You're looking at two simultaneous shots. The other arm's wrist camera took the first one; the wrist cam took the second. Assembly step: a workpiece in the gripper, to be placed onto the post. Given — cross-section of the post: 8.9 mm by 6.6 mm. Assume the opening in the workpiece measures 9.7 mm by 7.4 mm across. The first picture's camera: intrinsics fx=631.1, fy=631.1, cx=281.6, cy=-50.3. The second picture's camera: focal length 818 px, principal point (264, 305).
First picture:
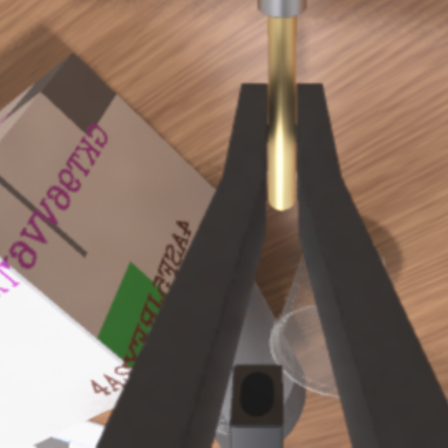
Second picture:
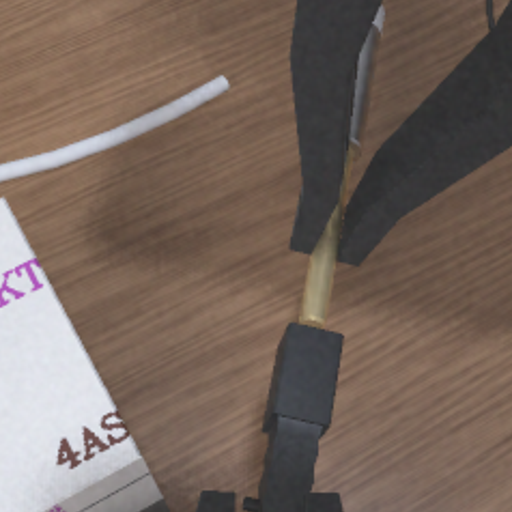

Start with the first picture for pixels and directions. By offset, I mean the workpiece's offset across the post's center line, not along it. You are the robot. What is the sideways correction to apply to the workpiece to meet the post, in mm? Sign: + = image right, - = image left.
+6 mm
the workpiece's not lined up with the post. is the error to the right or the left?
to the left
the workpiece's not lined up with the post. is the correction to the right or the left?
to the right
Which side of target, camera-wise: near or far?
Near.
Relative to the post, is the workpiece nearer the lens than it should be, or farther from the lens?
Nearer
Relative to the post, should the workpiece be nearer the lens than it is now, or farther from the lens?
Farther
